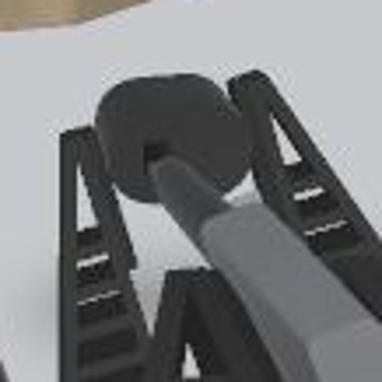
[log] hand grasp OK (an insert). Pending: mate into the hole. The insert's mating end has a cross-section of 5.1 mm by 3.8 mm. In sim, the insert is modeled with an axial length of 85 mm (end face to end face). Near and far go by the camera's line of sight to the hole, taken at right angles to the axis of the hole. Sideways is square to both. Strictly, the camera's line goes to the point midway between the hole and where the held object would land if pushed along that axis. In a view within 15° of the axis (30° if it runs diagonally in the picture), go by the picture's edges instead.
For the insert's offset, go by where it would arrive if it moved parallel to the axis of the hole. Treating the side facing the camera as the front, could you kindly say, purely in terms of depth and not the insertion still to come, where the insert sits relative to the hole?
In front of it
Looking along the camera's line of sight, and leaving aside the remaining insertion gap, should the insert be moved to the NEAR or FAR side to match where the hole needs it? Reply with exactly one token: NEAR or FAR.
FAR
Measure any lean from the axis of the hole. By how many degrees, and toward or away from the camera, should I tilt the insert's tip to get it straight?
13 degrees, toward the camera.
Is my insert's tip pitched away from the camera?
Yes.
